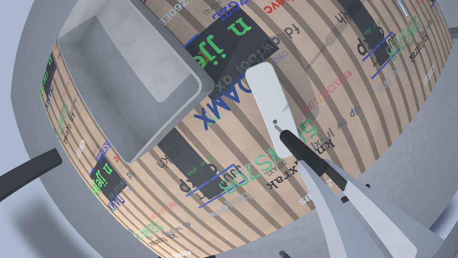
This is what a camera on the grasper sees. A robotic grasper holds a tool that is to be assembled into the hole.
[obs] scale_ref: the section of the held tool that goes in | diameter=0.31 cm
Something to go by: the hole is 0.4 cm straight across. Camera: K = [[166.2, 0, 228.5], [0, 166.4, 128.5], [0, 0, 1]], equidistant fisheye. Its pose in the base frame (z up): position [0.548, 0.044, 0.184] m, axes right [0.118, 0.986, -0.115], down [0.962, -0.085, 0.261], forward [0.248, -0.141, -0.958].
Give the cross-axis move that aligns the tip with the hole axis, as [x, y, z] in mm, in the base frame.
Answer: [-1.4, 1.8, 0.0]
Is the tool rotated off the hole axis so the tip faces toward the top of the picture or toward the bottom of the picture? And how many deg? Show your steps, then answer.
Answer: Tip at (274, 125)
50 mm back along its center line: (294, 145)
If it were straight, that would be at (286, 144)
The difference has a component of 0.6 px toward the bottom of the picture
At about 1.51 px/mm, that's 0.6 / 1.51 = 0.4 mm
Its rear end leans asin(0.4 / 50) = 0° that way
Answer: 0°
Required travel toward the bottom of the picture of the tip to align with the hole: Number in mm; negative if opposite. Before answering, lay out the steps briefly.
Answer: Tip at (274, 125), hole at (275, 121)
Gap along the axis ≈ 8.1 mm
Pushed straight in, it lands at (273, 123)
Its miss has a component of 1.7 px toward the bottom of the picture
Scale that way ≈ 1.03 px/mm
Offset = 1.7 / 1.03 = 1.7 mm
Answer: -1.7
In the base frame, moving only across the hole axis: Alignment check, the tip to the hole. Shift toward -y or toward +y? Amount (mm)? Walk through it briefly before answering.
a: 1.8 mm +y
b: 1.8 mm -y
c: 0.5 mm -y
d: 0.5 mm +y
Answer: Move to the right ≈ 1.6 mm, along [0.12, 0.99, 0.00]
Move toward the bottom of the picture ≈ -1.6 mm, along [0.99, -0.12, 0.00]
y: 1.6 × 0.99 + -1.6 × -0.12 = 1.8 mm
Answer: a
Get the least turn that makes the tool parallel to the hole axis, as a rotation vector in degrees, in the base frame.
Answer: [6, -1, 0]
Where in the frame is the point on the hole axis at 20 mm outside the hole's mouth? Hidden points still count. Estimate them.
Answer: (278, 126)
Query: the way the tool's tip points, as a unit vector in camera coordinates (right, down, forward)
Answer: [0.00, -0.27, 0.96]
